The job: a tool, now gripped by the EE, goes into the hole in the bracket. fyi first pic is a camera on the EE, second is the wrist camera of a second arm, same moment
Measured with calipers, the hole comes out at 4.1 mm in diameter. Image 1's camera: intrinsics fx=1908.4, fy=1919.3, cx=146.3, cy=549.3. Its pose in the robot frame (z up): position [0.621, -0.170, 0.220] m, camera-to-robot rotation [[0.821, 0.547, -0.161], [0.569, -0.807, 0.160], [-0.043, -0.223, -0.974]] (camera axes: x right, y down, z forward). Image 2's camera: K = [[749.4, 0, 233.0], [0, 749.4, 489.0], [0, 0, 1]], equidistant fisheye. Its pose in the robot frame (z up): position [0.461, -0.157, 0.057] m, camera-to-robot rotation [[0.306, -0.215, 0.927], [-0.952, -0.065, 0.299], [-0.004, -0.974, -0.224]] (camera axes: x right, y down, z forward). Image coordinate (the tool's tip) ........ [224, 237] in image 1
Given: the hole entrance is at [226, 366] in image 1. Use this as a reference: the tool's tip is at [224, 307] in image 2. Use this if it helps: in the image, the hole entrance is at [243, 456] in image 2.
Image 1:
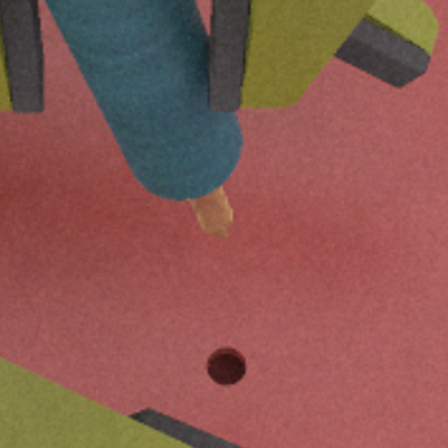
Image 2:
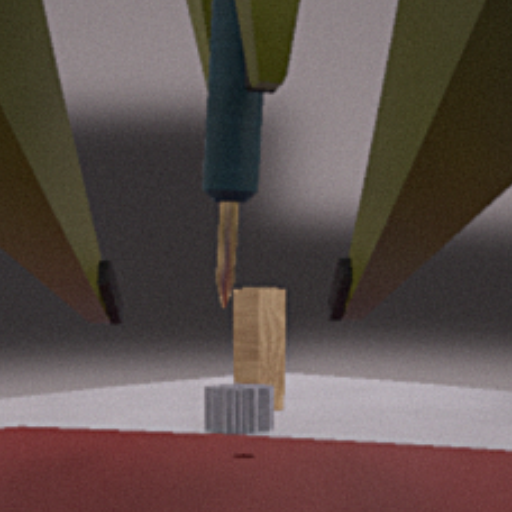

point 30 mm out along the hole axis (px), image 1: [225, 257]
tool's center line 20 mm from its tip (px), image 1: [184, 145]
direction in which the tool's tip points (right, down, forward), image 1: [0.20, 0.21, 0.96]
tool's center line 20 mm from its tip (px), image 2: [230, 191]
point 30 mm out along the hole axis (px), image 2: [243, 285]
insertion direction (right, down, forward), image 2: [0.00, 0.97, 0.22]
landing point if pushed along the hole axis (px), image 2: [225, 457]
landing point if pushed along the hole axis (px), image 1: [225, 334]
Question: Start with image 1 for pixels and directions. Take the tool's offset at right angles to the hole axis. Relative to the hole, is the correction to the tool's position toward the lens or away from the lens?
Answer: Toward the lens
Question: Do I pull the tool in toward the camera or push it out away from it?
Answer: Pull it in toward the camera, 3.4 mm.
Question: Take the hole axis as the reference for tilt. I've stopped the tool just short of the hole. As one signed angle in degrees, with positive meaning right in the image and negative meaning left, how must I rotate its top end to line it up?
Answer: 9°
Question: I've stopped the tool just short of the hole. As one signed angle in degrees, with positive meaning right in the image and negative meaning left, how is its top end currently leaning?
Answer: -9°
